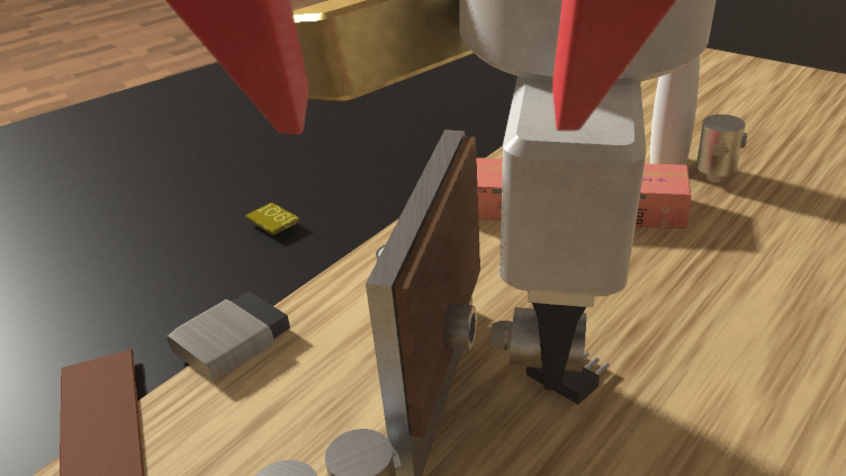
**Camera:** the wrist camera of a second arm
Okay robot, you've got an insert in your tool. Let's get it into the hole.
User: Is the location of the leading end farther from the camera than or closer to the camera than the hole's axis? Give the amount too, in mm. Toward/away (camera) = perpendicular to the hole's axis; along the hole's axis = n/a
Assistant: Can't tell exactly from this view: somewhere between 7 mm farther and 17 mm farther. I'd look again from closer, or from another side.
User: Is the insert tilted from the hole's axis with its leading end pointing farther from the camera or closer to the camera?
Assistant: Closer
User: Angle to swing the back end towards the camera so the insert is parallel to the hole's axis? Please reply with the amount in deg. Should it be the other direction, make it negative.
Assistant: 5
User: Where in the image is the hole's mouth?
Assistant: x=472, y=327
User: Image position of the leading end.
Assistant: x=491, y=334
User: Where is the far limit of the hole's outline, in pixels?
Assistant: x=475, y=328
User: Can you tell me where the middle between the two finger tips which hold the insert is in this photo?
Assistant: x=554, y=353
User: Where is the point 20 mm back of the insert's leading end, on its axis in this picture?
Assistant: x=545, y=338
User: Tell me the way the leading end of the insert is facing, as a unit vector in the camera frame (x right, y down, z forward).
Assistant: [-0.99, -0.08, 0.13]
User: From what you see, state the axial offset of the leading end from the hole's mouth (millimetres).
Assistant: 5
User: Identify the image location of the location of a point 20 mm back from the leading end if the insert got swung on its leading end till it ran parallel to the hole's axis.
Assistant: x=545, y=340
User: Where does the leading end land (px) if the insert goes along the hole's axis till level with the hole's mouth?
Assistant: x=478, y=332
